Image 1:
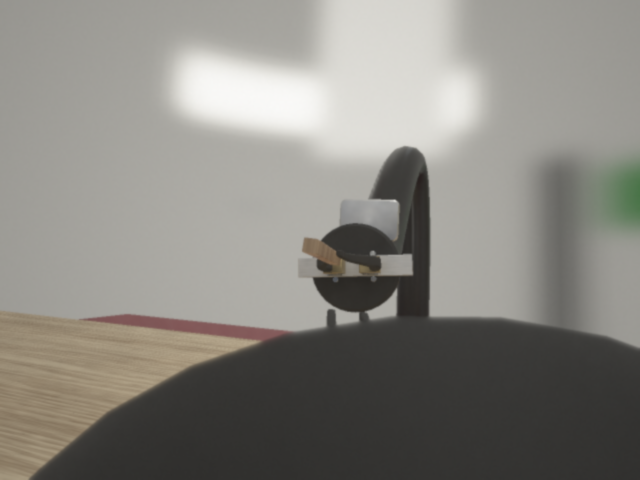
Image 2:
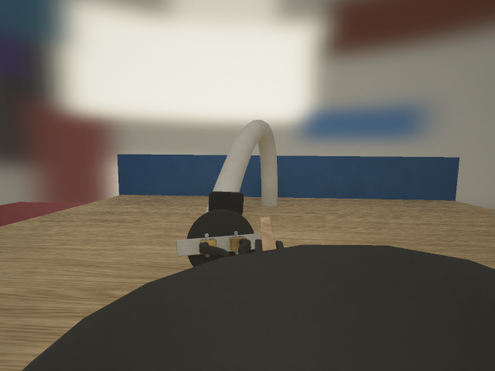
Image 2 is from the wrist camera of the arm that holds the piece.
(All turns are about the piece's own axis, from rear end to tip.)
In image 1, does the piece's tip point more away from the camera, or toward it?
toward
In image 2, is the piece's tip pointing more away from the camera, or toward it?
away
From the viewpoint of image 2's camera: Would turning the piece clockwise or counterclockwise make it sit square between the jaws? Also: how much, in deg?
9° clockwise
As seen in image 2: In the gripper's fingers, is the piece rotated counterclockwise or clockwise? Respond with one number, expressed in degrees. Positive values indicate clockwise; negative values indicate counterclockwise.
-9
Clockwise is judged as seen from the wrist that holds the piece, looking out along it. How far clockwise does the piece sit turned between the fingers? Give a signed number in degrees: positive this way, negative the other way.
-9
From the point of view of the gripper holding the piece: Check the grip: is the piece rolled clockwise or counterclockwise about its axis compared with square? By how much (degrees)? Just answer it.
9° counterclockwise
